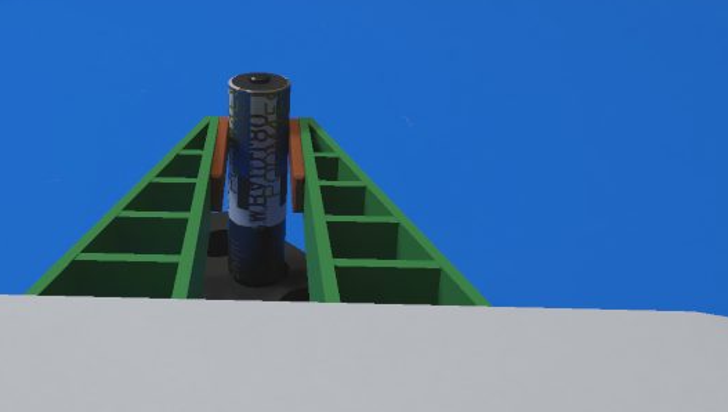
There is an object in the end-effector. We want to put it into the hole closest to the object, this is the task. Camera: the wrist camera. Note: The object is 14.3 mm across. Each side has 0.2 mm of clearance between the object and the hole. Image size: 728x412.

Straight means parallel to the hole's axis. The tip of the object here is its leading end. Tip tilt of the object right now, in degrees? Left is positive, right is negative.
+6°

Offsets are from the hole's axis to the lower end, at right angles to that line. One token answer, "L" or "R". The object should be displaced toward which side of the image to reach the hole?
R
